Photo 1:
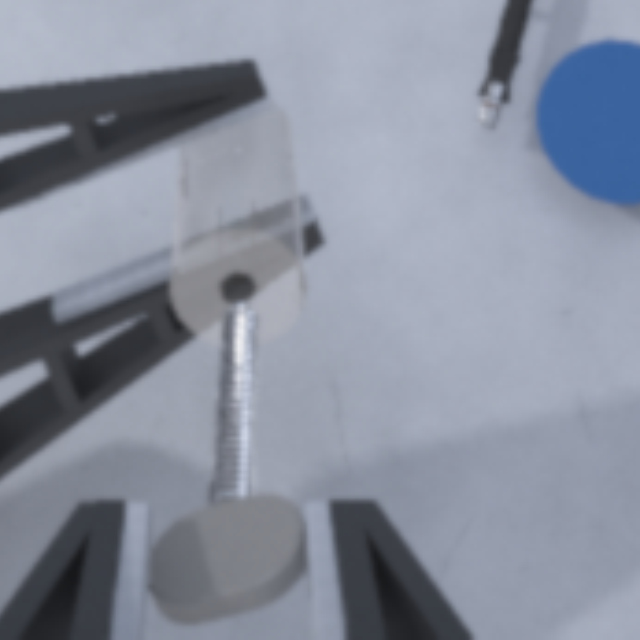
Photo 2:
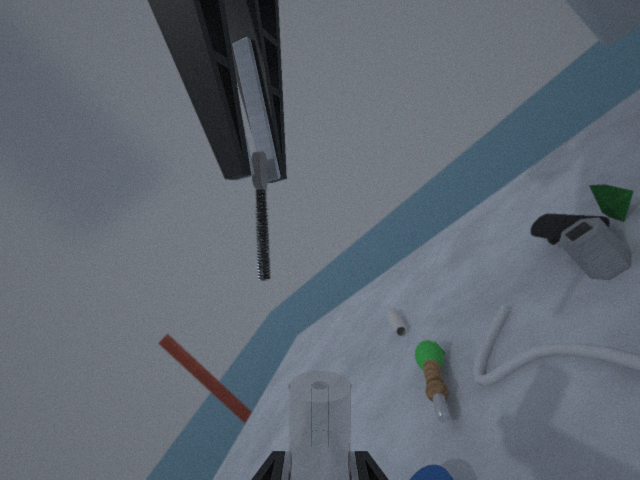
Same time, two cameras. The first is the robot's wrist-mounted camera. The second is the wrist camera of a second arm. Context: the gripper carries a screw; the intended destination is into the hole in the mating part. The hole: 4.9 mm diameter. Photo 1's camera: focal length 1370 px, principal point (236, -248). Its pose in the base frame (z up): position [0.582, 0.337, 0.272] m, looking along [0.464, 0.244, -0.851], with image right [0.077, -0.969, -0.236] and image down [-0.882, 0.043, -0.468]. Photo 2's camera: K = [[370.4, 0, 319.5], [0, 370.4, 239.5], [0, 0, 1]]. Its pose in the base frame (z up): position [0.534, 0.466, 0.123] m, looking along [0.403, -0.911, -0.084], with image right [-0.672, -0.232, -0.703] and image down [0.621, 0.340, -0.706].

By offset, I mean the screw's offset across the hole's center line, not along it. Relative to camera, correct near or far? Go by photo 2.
Near
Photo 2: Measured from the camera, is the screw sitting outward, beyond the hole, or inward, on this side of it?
Outward
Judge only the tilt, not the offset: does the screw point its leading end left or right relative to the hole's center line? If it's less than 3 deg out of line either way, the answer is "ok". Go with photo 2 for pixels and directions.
ok
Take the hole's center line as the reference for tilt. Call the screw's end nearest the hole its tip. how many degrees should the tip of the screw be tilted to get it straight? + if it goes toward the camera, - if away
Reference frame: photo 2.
+2°
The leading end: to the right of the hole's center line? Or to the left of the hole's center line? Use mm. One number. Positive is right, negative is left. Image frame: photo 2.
-15.8
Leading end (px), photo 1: (240, 319)
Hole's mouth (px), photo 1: (238, 289)
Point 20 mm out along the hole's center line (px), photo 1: (239, 394)
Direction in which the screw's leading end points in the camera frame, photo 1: [0.04, -0.24, 0.97]
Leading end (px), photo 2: (264, 279)
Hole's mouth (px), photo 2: (320, 385)
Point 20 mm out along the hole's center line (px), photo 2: (320, 317)
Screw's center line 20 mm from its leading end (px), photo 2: (261, 211)
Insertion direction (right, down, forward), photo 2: [0.00, 0.99, 0.11]
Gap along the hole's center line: 29.6 mm
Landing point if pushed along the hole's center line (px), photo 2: (266, 375)
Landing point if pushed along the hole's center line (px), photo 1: (238, 171)
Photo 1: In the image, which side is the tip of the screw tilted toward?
Right
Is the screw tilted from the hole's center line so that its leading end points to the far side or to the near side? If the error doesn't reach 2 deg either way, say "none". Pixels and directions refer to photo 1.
none
